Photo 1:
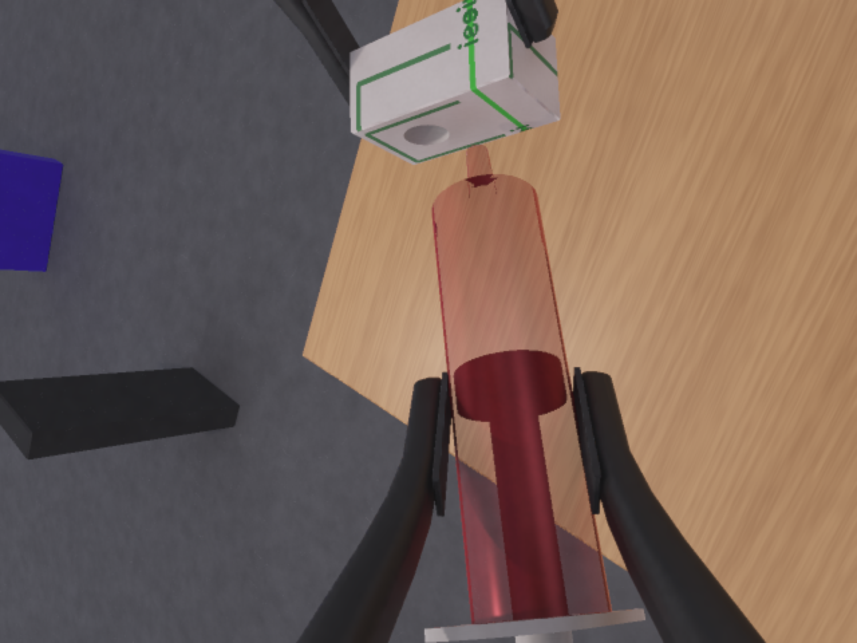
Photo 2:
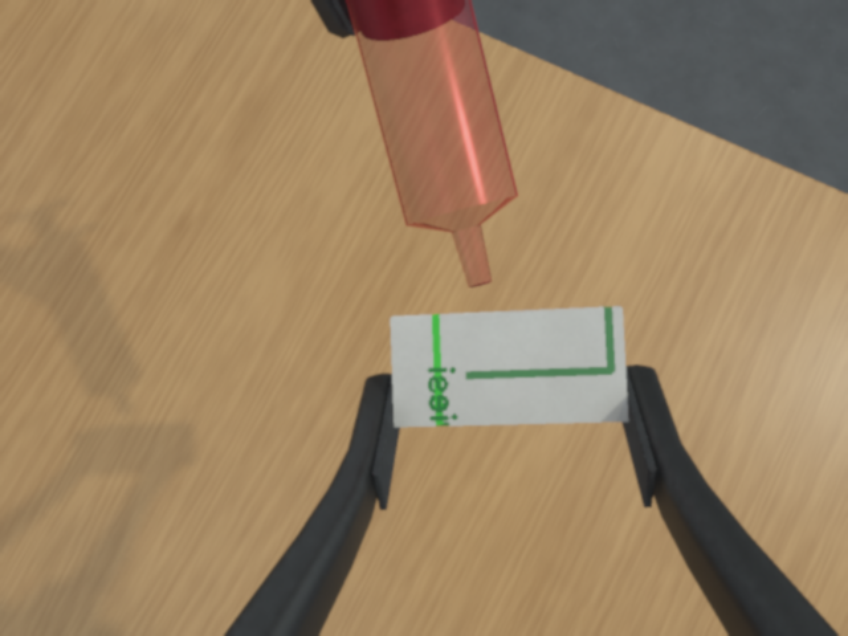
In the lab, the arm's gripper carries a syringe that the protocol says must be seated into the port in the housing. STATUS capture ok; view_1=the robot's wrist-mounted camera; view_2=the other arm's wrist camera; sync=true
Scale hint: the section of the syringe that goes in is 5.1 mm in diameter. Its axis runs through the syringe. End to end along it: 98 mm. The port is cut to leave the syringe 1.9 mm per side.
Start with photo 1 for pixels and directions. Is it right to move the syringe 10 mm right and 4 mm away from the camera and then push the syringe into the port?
No. That move goes the wrong way. Swing the syringe's tail end 4 degrees left and 15 degrees away from the camera, pivoting on its tip. Shift the syringe 10 mm left and 4 mm away from the camera. Then slide it straight in.
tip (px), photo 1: (476, 151)
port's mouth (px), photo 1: (426, 135)
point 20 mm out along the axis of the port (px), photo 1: (429, 233)
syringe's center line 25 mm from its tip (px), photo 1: (492, 266)
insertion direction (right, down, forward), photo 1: [-0.03, -0.99, 0.15]
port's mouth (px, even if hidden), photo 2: (542, 313)
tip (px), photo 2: (480, 284)
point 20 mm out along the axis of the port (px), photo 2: (536, 192)
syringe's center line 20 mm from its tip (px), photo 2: (450, 168)
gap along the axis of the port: 5 mm
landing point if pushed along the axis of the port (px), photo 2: (481, 316)
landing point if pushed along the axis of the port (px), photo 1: (475, 124)
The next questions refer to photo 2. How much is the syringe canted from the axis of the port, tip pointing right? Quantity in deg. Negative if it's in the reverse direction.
11
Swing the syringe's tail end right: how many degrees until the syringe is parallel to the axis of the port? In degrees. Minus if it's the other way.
11
